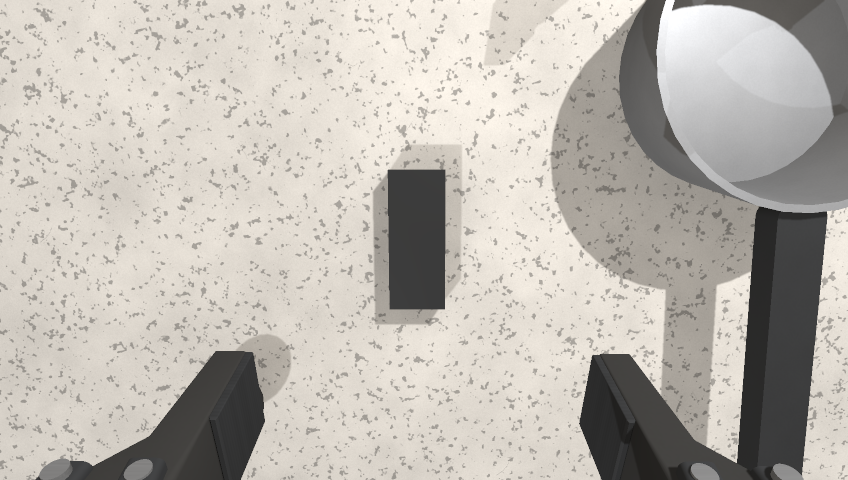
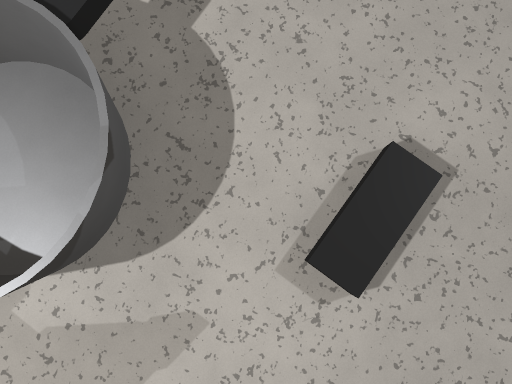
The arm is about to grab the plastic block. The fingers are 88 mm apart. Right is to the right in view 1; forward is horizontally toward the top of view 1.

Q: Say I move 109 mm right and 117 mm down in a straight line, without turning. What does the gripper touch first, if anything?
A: The pan
